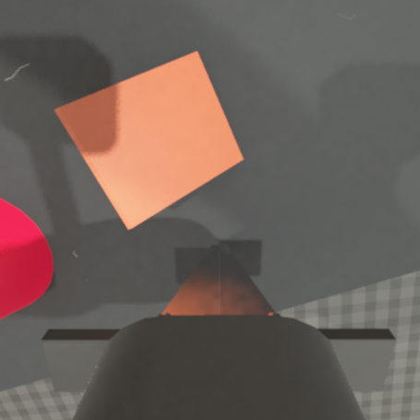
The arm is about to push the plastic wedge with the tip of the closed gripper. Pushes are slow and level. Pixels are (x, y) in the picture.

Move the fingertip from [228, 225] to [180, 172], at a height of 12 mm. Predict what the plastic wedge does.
It slides along with almost no turn.
